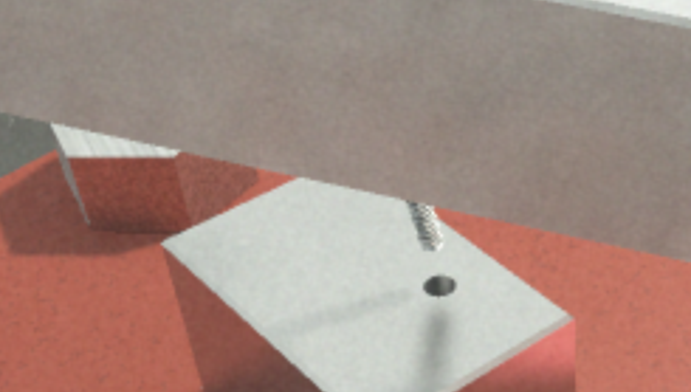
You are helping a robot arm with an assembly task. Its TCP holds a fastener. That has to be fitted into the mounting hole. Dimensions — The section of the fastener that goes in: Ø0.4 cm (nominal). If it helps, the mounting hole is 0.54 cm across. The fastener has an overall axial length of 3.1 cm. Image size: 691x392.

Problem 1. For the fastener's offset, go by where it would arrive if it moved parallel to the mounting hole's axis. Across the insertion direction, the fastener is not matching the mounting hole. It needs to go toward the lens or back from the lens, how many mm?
Toward the lens, 1.2 mm.
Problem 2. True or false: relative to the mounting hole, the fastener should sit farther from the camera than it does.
False
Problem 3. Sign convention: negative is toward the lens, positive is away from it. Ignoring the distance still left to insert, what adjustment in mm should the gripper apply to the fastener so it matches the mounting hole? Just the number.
-1.2
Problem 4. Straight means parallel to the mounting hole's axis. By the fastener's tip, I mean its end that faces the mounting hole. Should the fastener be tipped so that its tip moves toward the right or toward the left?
Its tip should move toward the left.
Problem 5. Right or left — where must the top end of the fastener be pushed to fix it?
It must be pushed to the right.
